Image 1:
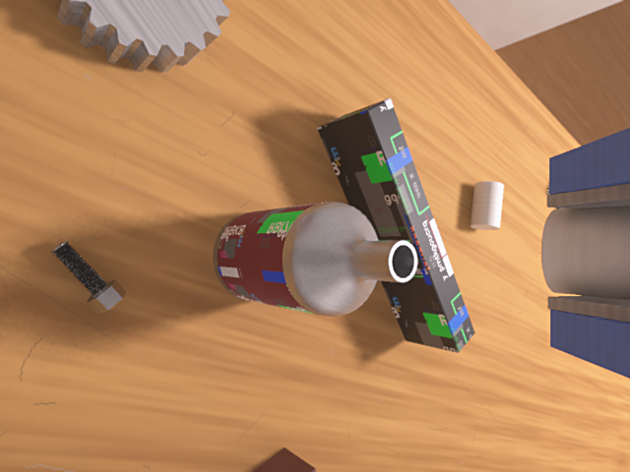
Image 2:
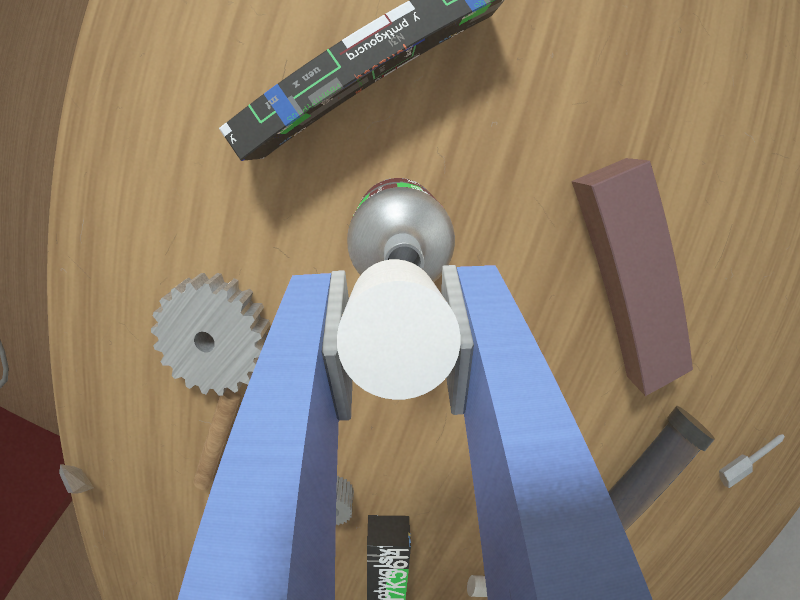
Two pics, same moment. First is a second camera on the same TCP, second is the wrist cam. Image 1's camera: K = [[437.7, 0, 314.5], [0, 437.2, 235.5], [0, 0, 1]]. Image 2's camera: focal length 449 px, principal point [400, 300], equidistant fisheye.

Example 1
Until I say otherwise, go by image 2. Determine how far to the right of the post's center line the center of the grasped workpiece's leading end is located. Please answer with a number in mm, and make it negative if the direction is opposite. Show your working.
Leading end at [394, 302], post at [404, 262]
Gap along the axis ≈ 37.1 mm
Pushed straight on, it lands at [392, 256]
Its miss has a component of 11.7 px left
Scale that way ≈ 3.73 px/mm
Offset = 11.7 / 3.73 = 3.1 mm
=> -3.1

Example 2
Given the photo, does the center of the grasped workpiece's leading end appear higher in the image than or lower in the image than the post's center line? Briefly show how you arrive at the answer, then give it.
Leading end at [394, 302], post at [404, 262]
Gap along the axis ≈ 37.1 mm
Pushed straight on, it lands at [392, 256]
Its miss has a component of 6.7 px toward the top of the picture
Scale that way ≈ 3.61 px/mm
Offset = 6.7 / 3.61 = 1.9 mm
=> higher

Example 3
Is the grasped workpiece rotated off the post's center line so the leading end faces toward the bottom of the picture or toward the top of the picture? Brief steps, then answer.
Leading end at [394, 302]
20 mm back along its center line: [397, 329]
If it were straight, that would be at [396, 347]
The difference has a component of 17.3 px toward the top of the picture
At about 6.24 px/mm, that's 17.3 / 6.24 = 2.8 mm
Its rear end leans asin(2.8 / 20) = 8° that way, so its leading end points toward the bottom of the picture
=> down
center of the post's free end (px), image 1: [403, 261]
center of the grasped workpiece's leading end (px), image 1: [555, 250]
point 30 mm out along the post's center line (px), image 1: [514, 265]
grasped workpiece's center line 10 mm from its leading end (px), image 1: [616, 252]
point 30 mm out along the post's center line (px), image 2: [409, 299]
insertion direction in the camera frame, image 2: [-0.03, -0.33, 0.94]
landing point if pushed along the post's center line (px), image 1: [408, 249]

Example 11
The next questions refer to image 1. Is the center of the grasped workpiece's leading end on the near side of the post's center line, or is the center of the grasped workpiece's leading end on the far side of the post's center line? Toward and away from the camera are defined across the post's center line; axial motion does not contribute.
far side

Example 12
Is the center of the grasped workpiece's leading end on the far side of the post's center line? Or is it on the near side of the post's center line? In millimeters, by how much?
far side, 1.9 mm
